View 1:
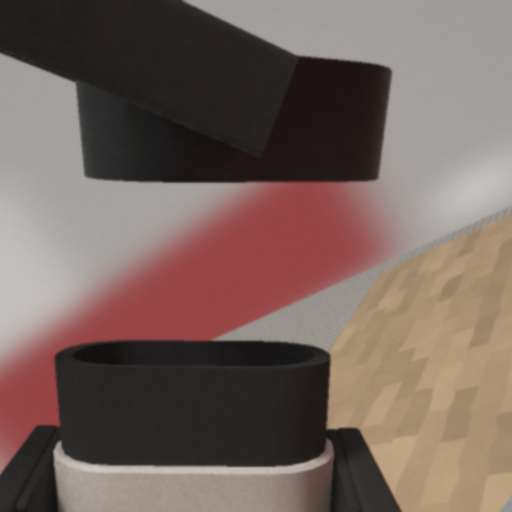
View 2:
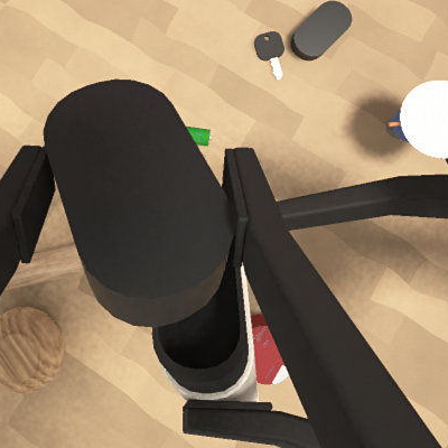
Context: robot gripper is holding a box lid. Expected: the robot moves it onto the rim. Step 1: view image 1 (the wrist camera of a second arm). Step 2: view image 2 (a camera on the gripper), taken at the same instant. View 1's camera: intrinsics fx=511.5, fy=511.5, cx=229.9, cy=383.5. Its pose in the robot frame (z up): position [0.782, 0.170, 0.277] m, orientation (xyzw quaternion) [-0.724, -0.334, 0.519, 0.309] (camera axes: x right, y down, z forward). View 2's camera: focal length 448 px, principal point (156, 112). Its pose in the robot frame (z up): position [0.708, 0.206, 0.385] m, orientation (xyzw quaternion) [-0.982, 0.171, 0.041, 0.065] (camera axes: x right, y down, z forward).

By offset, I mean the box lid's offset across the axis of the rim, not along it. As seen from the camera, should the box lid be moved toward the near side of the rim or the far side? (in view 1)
near
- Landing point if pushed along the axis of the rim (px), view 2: (158, 258)
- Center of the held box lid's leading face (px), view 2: (135, 208)
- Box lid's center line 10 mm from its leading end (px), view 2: (132, 186)
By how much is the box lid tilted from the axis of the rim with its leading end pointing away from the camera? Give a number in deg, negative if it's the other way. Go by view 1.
10
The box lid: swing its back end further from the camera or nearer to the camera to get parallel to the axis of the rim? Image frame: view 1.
Further
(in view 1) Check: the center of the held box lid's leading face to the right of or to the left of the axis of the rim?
Right
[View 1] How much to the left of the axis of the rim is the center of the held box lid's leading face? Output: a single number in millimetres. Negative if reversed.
-7.4
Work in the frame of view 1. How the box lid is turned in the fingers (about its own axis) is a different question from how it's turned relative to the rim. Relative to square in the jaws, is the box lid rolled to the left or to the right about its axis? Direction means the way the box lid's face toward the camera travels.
Right
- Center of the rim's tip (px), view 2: (196, 282)
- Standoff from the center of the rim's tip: 29.3 mm
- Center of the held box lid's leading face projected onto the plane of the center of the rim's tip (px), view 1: (235, 341)
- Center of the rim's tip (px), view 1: (194, 352)
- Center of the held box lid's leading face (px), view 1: (236, 177)
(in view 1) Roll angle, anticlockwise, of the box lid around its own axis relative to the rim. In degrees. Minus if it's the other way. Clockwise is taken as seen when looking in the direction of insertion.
24
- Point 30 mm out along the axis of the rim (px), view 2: (180, 233)
